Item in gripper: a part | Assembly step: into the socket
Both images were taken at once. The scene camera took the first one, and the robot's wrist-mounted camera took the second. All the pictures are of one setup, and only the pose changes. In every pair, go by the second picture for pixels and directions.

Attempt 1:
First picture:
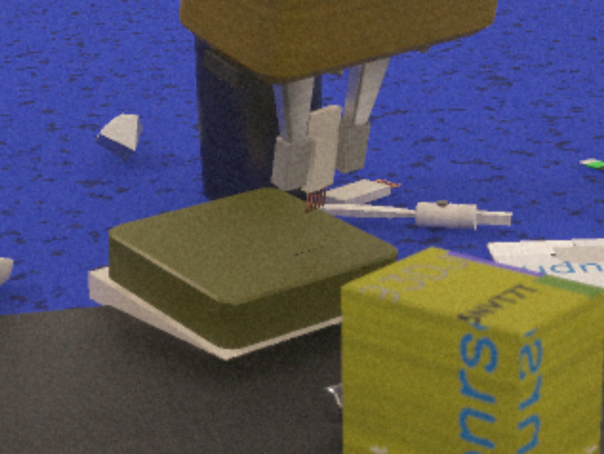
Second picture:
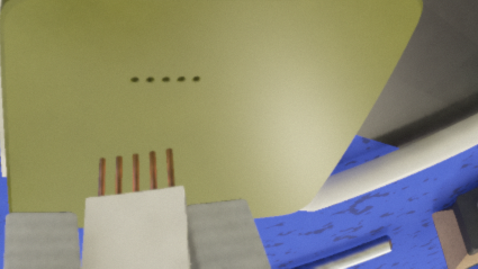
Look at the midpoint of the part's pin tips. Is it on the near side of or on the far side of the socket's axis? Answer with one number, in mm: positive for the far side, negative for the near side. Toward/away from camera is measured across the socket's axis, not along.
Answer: 3.1
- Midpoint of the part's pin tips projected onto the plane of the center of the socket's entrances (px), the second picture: x=129, y=99
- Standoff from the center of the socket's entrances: 11.3 mm

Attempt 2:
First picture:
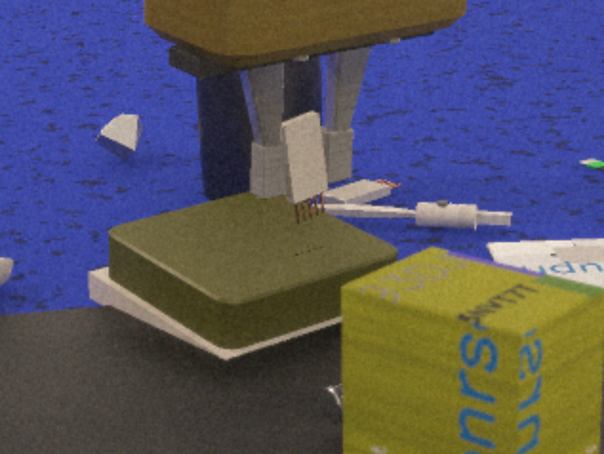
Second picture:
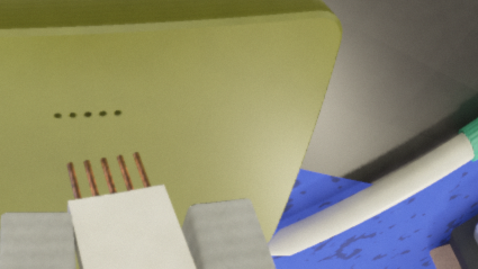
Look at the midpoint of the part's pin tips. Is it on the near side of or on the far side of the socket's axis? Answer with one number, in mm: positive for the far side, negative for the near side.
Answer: -1.3
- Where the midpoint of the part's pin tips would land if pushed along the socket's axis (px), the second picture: x=95, y=108
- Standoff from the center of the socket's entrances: 12.0 mm
